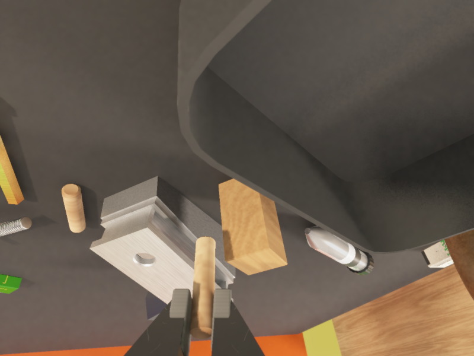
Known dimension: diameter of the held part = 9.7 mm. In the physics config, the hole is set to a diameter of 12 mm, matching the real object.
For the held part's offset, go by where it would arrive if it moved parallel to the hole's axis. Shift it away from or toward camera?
Away
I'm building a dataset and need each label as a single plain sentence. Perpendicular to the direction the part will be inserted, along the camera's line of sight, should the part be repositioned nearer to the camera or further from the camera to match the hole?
It should be repositioned further from the camera.
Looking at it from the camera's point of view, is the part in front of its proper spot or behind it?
front
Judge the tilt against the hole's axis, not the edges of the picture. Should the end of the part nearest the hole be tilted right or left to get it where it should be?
right
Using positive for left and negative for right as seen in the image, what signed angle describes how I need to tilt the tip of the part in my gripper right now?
-3°
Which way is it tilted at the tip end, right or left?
left
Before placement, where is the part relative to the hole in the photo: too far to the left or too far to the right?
It's too far to the right.
